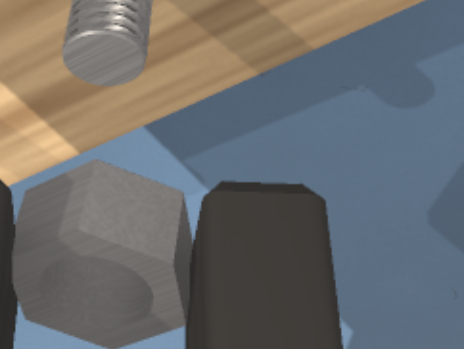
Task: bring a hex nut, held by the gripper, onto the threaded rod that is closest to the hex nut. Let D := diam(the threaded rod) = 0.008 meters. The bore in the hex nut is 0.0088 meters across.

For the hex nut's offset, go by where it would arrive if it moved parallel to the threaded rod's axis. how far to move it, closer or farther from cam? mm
closer, 1.5 mm
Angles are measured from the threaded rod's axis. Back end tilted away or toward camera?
toward
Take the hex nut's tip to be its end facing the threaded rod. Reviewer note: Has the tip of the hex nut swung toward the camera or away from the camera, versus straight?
The tip has swung 6° away from the camera.
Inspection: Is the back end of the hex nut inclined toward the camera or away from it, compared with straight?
The back end is inclined 6° toward the camera.
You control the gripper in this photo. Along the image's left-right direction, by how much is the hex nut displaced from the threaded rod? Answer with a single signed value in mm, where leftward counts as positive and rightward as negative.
-2.6 mm
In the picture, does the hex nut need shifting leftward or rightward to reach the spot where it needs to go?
It needs shifting leftward.
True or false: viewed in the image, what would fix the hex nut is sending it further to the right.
False
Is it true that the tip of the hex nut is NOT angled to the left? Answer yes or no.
yes
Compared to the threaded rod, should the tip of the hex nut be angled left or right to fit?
Left.
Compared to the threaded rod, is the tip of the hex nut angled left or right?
Right.
